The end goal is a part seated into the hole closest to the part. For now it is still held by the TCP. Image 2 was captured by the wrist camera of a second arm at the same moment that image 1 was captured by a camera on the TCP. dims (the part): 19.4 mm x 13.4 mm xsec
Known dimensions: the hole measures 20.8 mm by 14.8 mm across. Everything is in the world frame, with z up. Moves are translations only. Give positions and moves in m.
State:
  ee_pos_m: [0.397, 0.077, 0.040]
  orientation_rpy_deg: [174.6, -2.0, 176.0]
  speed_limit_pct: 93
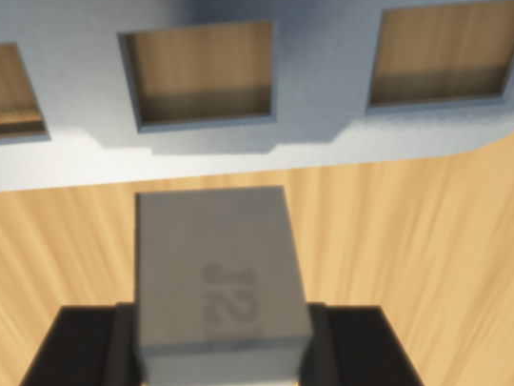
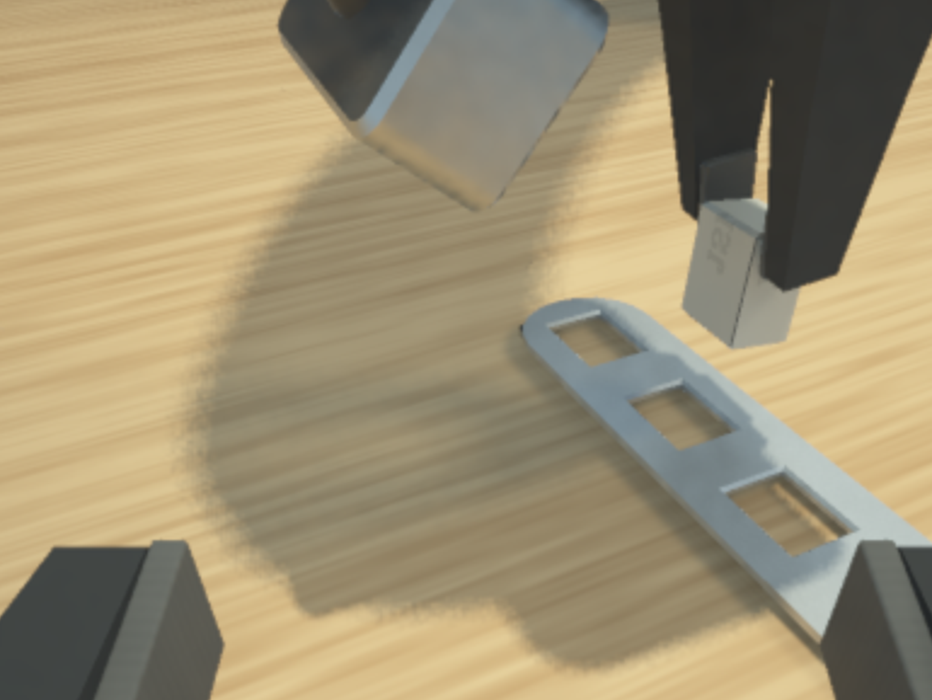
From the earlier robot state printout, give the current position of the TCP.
[0.397, 0.077, 0.040]
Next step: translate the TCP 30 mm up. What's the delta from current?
[0.000, 0.000, 0.030]
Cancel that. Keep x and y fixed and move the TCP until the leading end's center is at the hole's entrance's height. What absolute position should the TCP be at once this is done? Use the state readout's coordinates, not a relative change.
[0.397, 0.077, 0.022]
